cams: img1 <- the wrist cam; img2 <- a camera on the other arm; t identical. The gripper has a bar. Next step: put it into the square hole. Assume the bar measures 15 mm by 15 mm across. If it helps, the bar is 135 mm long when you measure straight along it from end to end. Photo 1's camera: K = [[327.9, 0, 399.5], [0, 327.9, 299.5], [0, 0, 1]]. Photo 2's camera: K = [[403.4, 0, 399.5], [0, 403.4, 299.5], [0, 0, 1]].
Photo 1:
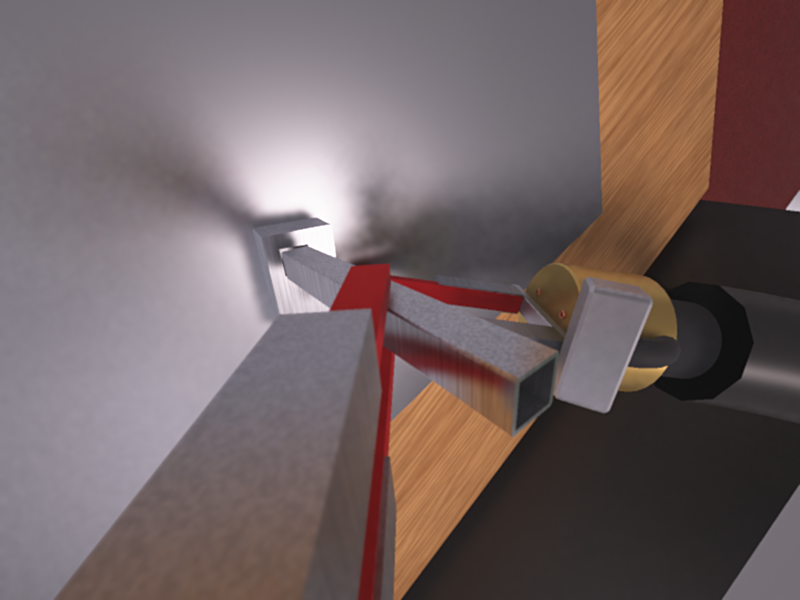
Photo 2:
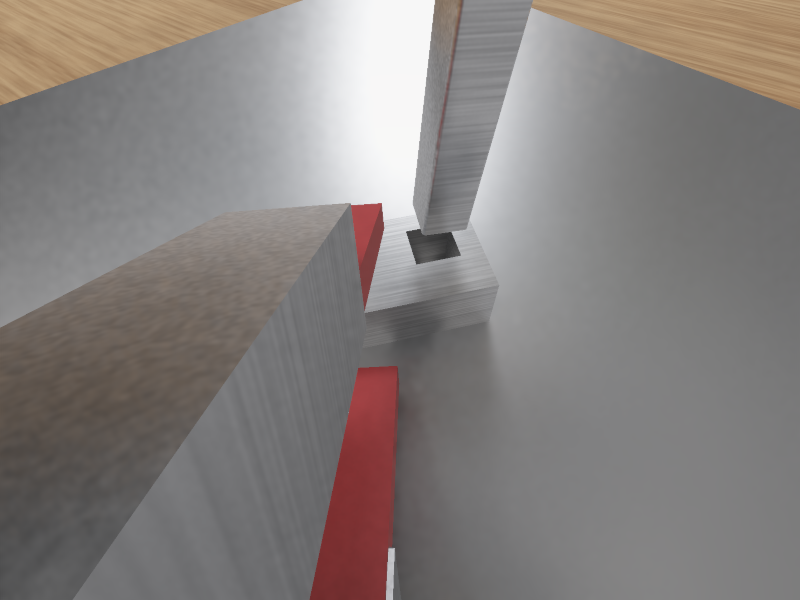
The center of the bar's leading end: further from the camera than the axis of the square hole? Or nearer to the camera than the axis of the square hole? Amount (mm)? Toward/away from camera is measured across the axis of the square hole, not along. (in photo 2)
Further, 3 mm

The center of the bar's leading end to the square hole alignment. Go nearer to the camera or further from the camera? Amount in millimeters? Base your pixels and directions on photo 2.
Nearer, 3 mm

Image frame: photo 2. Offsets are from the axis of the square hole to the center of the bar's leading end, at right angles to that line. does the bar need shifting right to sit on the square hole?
no

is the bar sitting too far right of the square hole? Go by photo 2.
yes

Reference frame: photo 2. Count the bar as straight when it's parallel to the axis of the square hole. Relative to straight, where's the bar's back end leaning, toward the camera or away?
It's leaning toward the camera.

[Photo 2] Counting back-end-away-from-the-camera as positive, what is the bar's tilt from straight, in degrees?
-3 degrees

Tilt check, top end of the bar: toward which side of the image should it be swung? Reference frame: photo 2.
Left

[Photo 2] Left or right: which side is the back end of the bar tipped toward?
Right
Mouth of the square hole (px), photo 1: [296, 260]
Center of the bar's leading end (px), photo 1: [298, 262]
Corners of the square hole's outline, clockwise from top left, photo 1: [279, 249], [308, 243], [312, 269], [285, 276]
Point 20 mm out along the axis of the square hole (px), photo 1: [308, 271]
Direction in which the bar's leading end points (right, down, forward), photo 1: [-0.60, -0.29, 0.75]
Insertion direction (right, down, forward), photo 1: [-0.54, -0.38, 0.75]
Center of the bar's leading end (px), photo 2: [439, 215]
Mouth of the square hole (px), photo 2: [432, 243]
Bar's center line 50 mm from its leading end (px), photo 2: [469, 58]
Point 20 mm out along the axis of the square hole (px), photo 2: [434, 198]
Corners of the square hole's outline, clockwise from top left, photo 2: [405, 231], [448, 223], [461, 255], [416, 264]
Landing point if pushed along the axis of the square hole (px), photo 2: [437, 238]
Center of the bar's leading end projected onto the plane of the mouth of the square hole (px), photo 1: [292, 256]

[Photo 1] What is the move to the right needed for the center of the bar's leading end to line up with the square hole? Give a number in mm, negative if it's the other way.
2

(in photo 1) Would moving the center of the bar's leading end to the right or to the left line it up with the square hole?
Right
